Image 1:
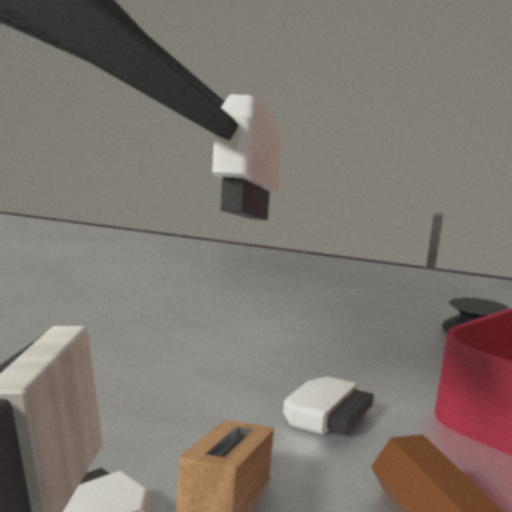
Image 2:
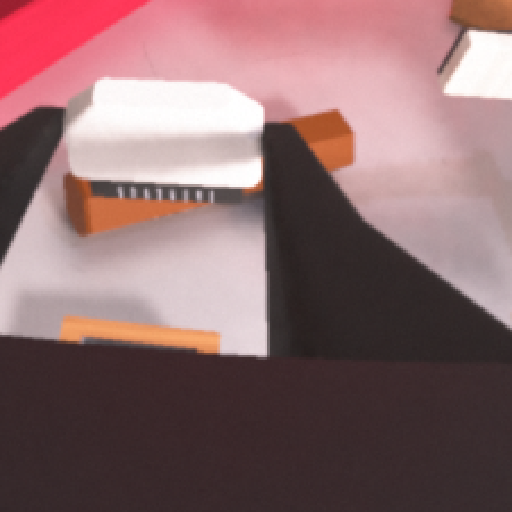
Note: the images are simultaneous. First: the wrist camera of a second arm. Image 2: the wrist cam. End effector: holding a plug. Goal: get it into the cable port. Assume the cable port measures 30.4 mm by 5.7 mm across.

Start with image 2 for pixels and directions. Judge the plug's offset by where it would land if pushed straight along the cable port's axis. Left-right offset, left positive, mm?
-7.7 mm
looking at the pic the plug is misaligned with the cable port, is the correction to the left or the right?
to the left
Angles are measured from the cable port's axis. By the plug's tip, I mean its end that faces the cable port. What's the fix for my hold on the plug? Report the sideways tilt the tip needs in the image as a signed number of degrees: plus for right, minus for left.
-2.8°
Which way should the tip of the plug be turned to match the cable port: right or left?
Left
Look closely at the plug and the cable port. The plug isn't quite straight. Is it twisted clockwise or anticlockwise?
anticlockwise
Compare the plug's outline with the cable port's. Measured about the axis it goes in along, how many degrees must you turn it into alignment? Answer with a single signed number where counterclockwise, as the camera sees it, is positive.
-1.7 degrees
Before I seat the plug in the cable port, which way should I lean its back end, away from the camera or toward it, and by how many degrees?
Away from the camera, by 1.7 degrees.
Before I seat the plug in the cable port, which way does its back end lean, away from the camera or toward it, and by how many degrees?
Toward the camera, by 1.7 degrees.
